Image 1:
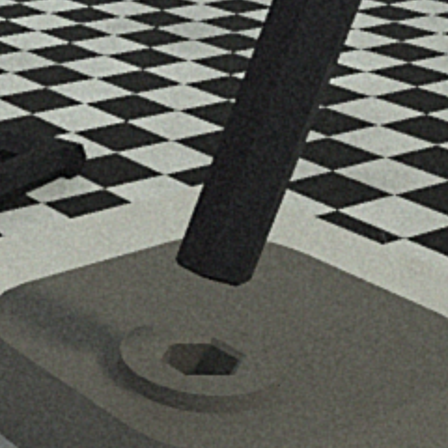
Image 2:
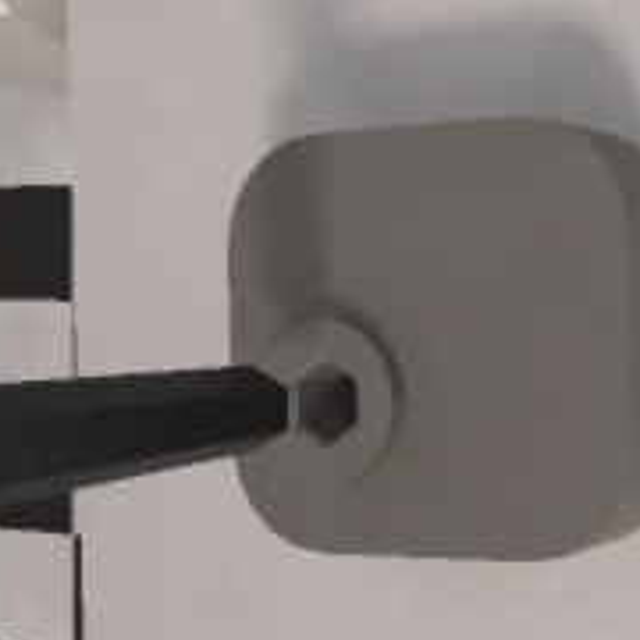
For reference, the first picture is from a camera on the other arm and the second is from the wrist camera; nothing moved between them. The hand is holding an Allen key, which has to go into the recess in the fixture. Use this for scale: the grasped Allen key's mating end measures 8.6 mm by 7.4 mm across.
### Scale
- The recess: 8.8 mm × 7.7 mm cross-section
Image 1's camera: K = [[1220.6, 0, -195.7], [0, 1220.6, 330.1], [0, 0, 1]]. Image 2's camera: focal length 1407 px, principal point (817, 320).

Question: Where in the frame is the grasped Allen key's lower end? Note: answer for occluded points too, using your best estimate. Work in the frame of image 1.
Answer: (211, 274)

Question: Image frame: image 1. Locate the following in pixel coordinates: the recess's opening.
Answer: (199, 355)

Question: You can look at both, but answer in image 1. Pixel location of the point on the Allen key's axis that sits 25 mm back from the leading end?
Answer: (299, 46)

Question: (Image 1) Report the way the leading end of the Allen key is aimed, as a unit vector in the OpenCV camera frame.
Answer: [-0.25, 0.92, 0.31]

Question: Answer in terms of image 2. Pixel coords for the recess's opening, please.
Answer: (323, 401)

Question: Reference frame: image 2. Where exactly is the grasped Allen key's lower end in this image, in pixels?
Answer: (253, 408)

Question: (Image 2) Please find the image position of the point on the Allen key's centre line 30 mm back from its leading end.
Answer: (85, 432)

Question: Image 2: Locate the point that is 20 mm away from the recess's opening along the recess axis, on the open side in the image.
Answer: (175, 416)

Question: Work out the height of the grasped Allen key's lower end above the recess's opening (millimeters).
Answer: 10 mm

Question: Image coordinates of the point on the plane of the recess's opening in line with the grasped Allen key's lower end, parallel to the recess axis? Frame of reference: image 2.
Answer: (322, 401)

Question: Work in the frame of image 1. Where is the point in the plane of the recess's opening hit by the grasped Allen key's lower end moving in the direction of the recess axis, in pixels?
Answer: (199, 355)

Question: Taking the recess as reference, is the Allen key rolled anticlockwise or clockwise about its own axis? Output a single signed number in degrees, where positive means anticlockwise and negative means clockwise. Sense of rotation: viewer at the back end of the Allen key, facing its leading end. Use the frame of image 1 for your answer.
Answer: -2

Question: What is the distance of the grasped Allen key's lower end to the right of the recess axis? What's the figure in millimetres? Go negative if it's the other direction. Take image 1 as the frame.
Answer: 0

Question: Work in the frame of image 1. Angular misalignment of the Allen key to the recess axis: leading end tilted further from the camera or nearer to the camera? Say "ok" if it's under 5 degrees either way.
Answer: Nearer

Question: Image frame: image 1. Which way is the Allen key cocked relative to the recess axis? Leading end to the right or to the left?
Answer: Left

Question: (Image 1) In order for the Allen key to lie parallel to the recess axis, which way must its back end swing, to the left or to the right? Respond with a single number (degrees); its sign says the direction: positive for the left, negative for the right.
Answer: 12
